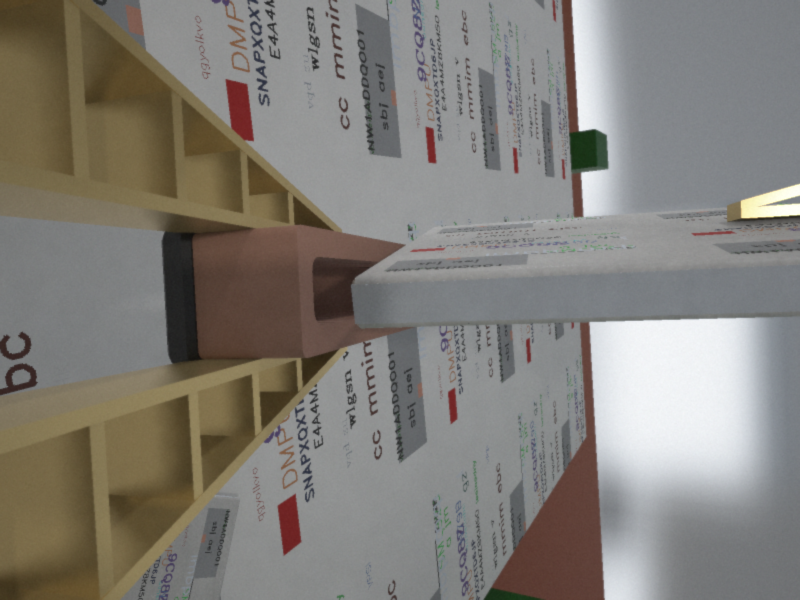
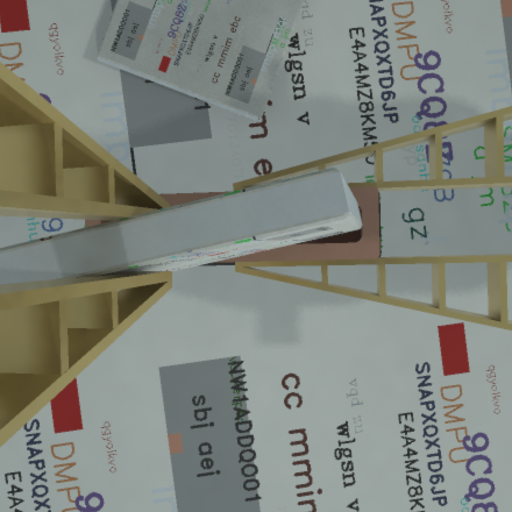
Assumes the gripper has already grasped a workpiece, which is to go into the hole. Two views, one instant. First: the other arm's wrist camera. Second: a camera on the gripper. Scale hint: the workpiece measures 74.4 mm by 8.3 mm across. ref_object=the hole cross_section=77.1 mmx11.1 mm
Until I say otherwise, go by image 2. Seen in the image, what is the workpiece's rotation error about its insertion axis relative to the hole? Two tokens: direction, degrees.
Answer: anticlockwise 11
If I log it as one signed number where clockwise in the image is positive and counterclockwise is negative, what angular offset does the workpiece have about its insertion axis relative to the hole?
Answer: -11°
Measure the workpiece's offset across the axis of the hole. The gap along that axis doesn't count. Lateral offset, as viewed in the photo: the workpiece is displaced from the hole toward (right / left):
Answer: Right
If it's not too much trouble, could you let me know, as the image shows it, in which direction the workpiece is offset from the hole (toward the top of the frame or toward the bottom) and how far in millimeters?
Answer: Toward the bottom of the frame, 4.7 mm
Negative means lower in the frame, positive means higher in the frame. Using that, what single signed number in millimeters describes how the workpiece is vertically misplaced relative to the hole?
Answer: -4.7 mm
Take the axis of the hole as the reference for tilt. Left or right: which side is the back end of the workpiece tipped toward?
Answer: Left
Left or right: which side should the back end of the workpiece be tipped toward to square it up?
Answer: Right
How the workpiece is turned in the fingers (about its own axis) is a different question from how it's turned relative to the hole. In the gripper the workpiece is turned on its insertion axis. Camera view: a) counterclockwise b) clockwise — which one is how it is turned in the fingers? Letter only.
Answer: a
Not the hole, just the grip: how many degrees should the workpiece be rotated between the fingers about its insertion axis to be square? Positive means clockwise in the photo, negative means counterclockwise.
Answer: 11°
